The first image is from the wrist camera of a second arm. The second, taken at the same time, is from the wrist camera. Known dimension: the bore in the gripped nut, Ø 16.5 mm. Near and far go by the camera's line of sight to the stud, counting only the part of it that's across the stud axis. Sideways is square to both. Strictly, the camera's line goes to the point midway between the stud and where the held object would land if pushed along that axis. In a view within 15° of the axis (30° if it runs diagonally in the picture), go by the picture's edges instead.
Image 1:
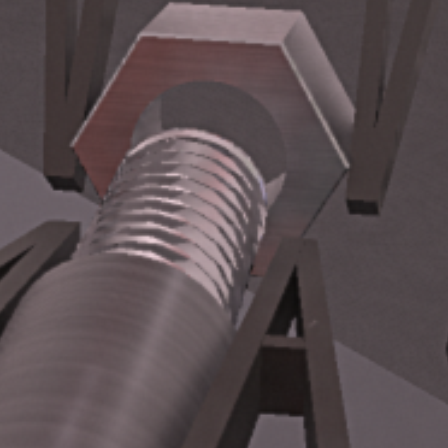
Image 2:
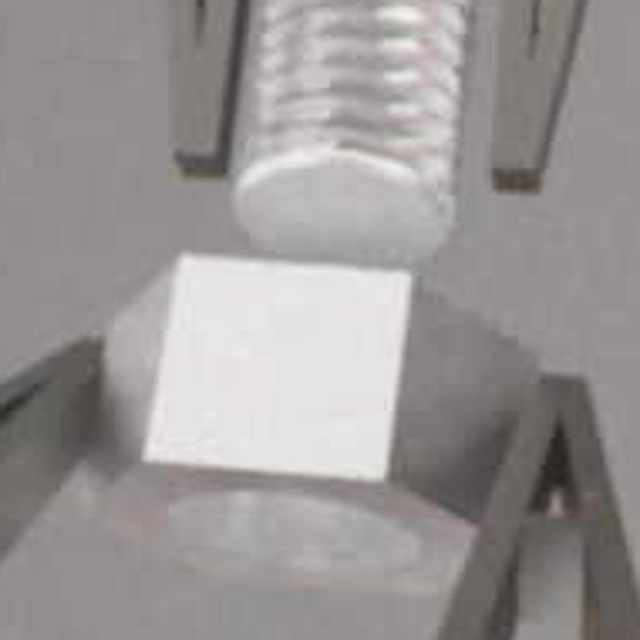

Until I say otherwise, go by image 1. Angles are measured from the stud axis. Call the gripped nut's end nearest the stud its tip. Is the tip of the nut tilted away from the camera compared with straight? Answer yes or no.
no
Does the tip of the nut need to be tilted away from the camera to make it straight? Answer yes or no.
yes
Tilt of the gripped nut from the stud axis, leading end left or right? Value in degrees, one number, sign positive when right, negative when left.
-4.1
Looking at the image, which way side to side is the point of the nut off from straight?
Left
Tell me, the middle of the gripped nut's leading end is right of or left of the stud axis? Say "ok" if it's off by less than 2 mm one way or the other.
ok
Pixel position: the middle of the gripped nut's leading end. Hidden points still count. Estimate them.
[208, 157]
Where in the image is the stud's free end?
[191, 197]
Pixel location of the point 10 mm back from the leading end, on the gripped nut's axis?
[226, 128]
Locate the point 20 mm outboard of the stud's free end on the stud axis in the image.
[225, 113]
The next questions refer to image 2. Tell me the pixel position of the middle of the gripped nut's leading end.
[323, 335]
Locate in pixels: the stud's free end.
[340, 220]
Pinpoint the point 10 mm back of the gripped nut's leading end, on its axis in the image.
[302, 478]
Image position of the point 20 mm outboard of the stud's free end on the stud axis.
[301, 483]
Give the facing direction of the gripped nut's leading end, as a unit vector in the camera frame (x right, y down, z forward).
[0.12, -0.87, 0.48]
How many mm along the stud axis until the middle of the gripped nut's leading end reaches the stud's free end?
9.1 mm
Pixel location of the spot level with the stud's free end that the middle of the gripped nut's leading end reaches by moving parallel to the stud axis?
[340, 220]
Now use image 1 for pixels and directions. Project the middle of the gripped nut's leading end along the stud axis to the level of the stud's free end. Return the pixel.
[191, 197]
